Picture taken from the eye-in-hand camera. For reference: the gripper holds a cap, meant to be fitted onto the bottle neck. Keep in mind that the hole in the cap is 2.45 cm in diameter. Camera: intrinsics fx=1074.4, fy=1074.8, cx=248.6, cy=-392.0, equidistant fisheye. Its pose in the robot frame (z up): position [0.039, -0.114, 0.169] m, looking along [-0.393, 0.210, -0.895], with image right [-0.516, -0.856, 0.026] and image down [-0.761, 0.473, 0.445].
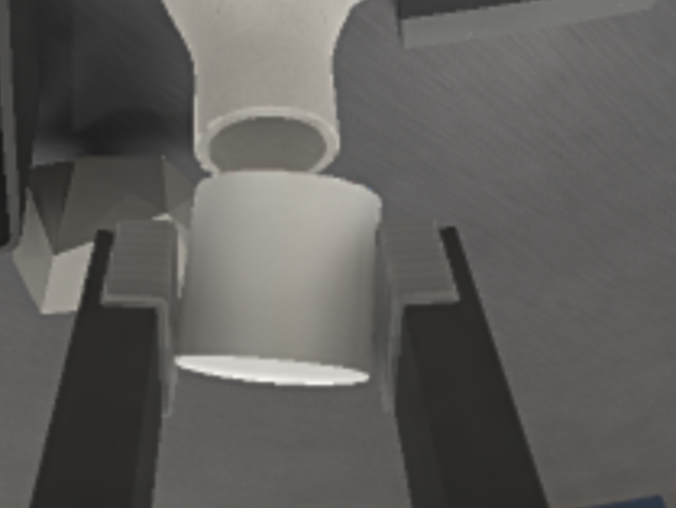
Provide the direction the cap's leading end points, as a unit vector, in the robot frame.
[0.17, -0.25, -0.95]

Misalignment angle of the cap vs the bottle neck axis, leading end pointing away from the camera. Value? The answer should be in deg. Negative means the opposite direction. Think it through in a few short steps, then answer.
If it were straight, the cap would be seen about 58° from end-on
It's seen about 74° from end-on
Its back end leans 74 - 58 = 16° farther from the camera, so its leading end points closer to the camera
=> -16

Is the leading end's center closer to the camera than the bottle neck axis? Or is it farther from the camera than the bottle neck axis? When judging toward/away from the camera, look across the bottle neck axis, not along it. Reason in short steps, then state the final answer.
Leading end at (288,197), bottle neck at (267,150)
Gap along the axis ≈ 10.6 mm
Pushed straight on, it lands at (284,143)
Its miss has a component of 6.1 px closer to the camera
Scale that way ≈ 3.45 px/mm
Offset = 6.1 / 3.45 = 1.8 mm
=> Closer

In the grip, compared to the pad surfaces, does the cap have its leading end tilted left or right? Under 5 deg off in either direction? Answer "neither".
Right

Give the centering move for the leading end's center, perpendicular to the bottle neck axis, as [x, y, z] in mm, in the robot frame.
[-0.2, 3.4, 0.0]

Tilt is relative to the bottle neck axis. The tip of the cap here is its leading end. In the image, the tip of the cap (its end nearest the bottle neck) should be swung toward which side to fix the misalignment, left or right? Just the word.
left

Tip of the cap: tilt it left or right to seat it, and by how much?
Left by 8°
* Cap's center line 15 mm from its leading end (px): (279,289)
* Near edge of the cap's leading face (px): (283,169)
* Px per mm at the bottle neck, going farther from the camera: 3.4
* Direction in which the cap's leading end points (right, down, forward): [0.11, -0.67, 0.74]
